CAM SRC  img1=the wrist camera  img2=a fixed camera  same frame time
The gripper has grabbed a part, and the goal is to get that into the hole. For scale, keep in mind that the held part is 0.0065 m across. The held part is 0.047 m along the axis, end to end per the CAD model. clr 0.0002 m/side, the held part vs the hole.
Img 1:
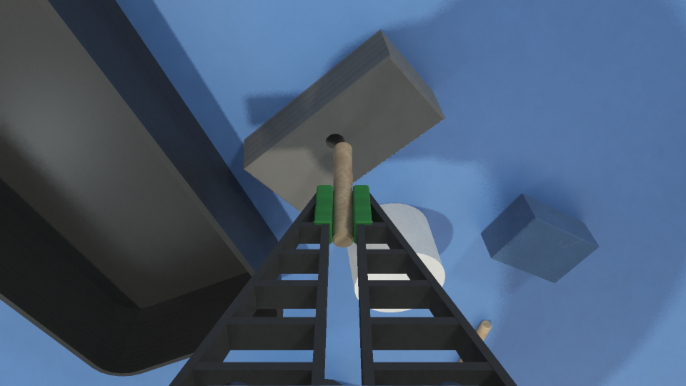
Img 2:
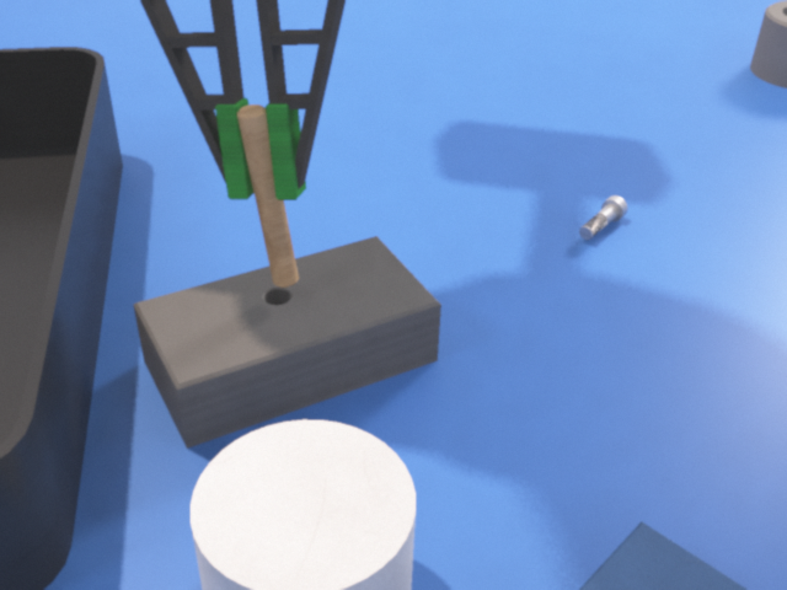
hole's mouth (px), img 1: [334, 142]
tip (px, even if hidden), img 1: [342, 148]
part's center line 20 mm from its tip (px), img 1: [342, 184]
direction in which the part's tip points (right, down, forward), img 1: [0.00, -0.66, 0.75]
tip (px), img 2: [286, 281]
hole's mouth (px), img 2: [277, 296]
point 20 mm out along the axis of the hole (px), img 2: [273, 229]
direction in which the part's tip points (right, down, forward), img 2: [0.09, 0.81, 0.58]
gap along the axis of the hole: 4.7 mm
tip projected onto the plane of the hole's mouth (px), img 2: [287, 296]
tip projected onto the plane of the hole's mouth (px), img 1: [341, 140]
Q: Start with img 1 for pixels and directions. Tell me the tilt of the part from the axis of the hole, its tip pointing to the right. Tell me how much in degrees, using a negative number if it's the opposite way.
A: 7
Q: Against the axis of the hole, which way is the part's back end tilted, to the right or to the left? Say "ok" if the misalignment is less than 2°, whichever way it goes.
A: left
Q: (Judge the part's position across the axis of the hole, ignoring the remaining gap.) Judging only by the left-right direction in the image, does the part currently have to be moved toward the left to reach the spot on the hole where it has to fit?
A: Yes
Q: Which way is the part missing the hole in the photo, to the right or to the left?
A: It's missing it to the right.
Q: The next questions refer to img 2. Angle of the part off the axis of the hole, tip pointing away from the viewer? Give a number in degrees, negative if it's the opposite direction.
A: -2
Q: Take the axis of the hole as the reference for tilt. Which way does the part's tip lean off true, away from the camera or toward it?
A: Toward
